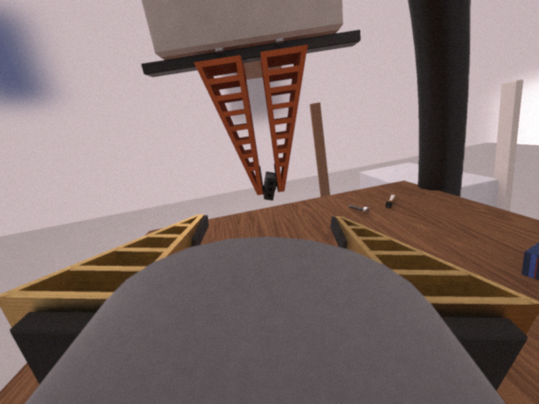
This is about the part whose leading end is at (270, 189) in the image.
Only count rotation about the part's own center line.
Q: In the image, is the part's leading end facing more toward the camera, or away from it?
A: toward

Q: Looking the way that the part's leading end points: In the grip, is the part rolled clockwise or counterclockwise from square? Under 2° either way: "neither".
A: counterclockwise

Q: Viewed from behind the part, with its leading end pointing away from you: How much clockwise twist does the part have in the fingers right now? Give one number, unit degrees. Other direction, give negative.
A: -18

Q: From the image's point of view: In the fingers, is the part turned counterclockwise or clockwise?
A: clockwise
